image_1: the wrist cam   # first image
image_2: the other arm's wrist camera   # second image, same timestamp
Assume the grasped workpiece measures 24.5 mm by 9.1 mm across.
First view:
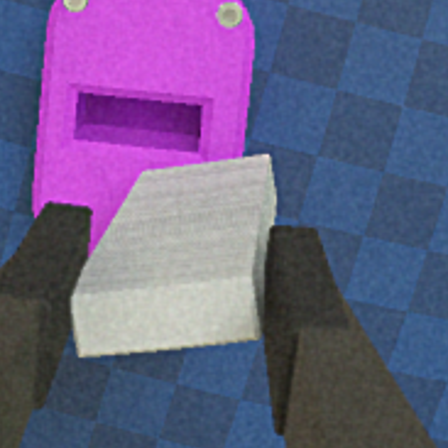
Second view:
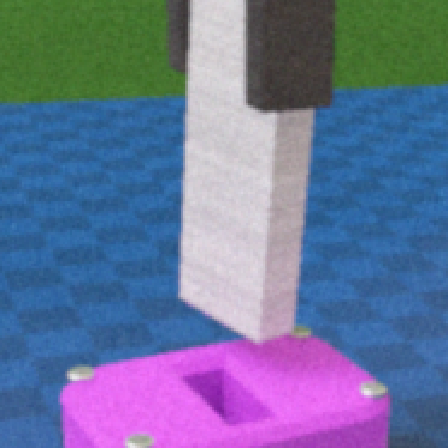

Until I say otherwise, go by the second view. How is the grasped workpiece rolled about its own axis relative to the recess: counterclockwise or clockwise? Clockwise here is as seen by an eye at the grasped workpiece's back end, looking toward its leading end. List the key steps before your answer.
Across its leading end, its midline runs from (220, 321) to (249, 312)
Matched to the recess, that would run from (217, 319) to (252, 314)
So it's rolled about 15° counterclockwise
Answer: Counterclockwise
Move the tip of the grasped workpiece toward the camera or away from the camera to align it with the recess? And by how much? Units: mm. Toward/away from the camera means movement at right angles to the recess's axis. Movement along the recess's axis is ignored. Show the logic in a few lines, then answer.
Leading end at (235, 316), recess at (228, 388)
Gap along the axis ≈ 7.5 mm
Pushed straight in, it lands at (235, 350)
Its miss has a component of 37.8 px away from the camera
Scale that way ≈ 2.15 px/mm
Offset = 37.8 / 2.15 = 17.6 mm
Answer: Toward, 17.6 mm
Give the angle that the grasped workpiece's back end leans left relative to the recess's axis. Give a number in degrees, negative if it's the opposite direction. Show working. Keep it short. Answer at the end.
Leading end at (235, 316)
30 mm back along its center line: (244, 176)
If it were straight, that would be at (234, 172)
The difference has a component of 10.2 px right
At about 5.27 px/mm, that's 10.2 / 5.27 = 1.9 mm
Its back end leans asin(1.9 / 30) = 4° that way, so its leading end points left
Answer: -4
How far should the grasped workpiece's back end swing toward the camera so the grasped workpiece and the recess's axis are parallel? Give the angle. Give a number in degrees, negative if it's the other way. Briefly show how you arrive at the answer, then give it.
If it were straight, the grasped workpiece would be seen about 67° from end-on
It's seen about 63° from end-on
Its back end leans 67 - 63 = 4° toward the camera, so its leading end points away from the camera
Answer: -4
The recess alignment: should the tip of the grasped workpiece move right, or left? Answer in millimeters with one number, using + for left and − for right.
1.5
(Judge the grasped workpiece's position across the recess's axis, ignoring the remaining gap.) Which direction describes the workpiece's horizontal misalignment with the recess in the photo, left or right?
Right
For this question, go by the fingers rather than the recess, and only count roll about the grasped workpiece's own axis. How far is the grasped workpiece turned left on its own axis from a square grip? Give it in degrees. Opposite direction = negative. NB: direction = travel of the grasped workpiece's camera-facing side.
-15
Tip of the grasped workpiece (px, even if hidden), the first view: (209, 184)
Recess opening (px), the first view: (137, 124)
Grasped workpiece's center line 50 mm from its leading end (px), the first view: (178, 274)
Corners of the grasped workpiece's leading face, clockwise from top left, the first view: (147, 173), (266, 156), (272, 195), (154, 210)
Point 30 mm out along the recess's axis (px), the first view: (124, 157)
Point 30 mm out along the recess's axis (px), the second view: (226, 240)
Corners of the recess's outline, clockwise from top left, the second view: (178, 367), (223, 358), (281, 410), (233, 420)
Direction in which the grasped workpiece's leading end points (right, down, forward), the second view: [-0.11, 0.85, 0.51]
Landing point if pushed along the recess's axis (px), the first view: (209, 175)
